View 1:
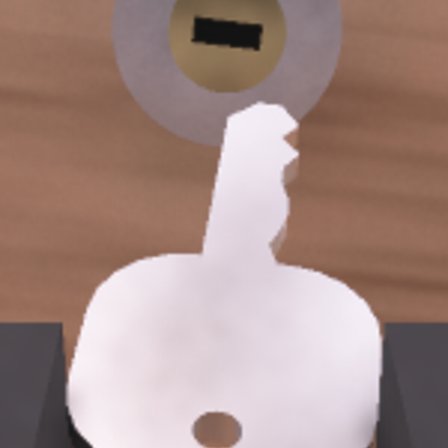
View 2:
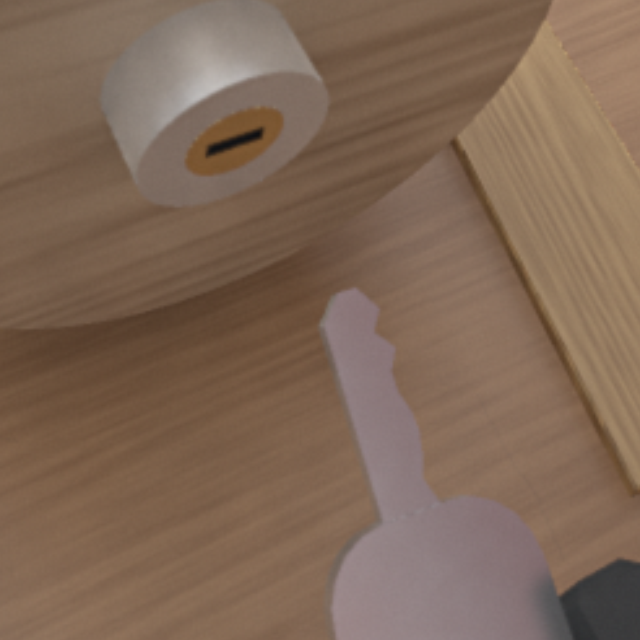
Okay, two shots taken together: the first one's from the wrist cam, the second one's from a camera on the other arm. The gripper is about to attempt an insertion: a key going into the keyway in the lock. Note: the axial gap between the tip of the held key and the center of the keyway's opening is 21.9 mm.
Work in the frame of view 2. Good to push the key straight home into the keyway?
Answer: Not yet. Swing the key's back end 11.7 degrees to the right and 17.9 degrees toward the viewer, pivoting on its tip. Roll it 2.8 degrees clockwise, as seen from its back end. Move the key 3 mm to the left and 4 mm toward the viewer. Then slide it straight in.
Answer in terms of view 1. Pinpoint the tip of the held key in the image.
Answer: (268, 115)
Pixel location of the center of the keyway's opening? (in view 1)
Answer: (227, 33)
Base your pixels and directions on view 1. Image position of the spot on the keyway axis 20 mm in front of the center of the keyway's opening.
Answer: (229, 75)
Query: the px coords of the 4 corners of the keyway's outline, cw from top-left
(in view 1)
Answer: (194, 16), (263, 24), (259, 50), (191, 42)
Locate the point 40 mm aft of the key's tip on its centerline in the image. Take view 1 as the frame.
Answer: (222, 404)
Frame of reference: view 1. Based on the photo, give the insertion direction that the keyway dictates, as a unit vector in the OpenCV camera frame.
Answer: [-0.01, -0.50, 0.87]
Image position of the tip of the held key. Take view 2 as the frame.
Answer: (343, 291)
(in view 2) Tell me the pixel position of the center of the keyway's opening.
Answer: (234, 141)
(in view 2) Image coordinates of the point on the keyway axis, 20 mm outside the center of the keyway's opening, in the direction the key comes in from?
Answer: (306, 278)
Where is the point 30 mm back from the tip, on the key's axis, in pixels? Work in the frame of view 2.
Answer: (428, 566)
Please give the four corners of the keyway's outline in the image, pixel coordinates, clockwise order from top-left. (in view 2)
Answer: (206, 145), (264, 125), (262, 138), (204, 158)
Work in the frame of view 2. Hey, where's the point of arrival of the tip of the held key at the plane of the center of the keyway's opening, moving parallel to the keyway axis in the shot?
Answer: (263, 144)
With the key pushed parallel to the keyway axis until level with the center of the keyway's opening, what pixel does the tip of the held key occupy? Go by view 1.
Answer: (261, 64)
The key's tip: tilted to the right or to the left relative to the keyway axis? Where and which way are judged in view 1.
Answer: Right
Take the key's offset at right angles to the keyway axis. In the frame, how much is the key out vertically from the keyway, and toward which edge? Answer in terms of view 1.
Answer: 4 mm, toward the bottom edge
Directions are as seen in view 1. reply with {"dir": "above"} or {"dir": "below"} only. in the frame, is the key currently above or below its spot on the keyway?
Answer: {"dir": "below"}
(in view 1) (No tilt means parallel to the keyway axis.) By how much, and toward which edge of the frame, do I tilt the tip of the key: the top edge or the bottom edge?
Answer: 19.9° toward the bottom edge
